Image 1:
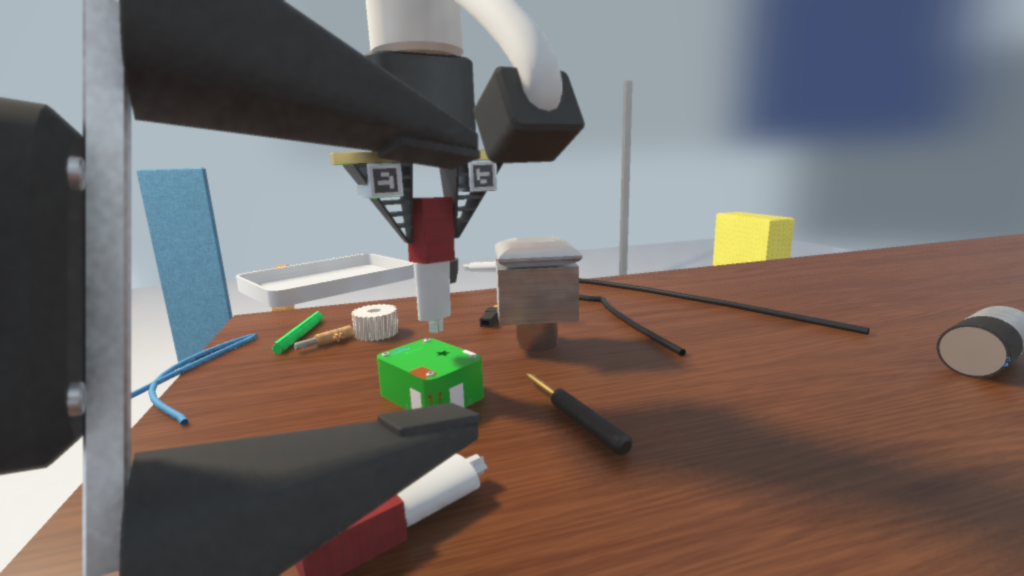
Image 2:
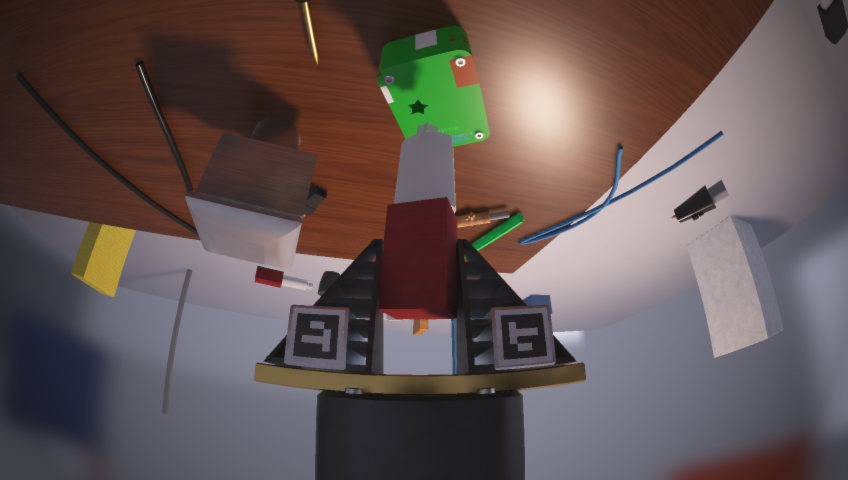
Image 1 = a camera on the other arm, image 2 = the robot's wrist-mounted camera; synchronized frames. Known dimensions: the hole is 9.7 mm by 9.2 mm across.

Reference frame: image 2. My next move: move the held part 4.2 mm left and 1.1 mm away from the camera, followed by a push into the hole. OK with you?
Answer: No. Swing the held part's tail end 3 deg right and 3 deg toward the camera, pivoting on its tip. Then make that move, and guide it straight in.
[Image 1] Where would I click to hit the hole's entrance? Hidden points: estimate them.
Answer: [443, 353]
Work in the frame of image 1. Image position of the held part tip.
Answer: [435, 331]
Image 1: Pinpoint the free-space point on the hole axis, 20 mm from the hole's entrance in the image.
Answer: [440, 322]
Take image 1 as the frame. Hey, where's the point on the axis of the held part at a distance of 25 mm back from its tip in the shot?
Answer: [433, 289]
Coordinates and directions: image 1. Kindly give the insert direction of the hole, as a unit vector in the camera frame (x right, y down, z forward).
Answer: [0.03, 0.97, 0.25]
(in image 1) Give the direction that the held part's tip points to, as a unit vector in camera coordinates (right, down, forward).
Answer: [0.02, 0.98, 0.18]
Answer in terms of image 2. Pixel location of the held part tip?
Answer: [427, 127]
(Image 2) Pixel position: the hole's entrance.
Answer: [417, 107]
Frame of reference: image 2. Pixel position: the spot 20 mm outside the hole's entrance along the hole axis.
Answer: [417, 137]
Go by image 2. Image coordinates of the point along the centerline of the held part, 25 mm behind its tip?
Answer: [425, 174]
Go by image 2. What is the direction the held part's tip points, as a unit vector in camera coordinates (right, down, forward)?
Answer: [0.05, -0.89, 0.45]
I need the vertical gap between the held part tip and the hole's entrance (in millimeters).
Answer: 15.4
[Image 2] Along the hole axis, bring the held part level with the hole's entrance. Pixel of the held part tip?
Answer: [427, 105]
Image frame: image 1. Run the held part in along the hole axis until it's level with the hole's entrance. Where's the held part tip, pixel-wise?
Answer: [437, 355]
